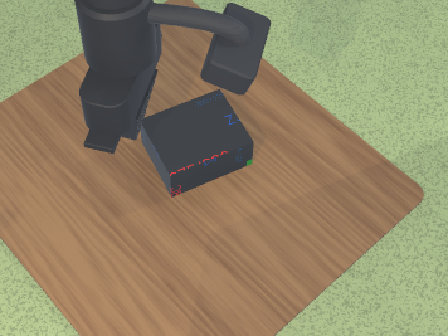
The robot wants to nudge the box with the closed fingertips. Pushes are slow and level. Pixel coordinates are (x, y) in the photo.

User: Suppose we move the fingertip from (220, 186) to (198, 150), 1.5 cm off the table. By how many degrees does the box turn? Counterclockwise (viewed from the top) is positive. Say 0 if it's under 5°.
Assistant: 0

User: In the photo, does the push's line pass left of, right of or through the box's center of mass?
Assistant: Through it

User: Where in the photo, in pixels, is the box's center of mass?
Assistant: (196, 142)
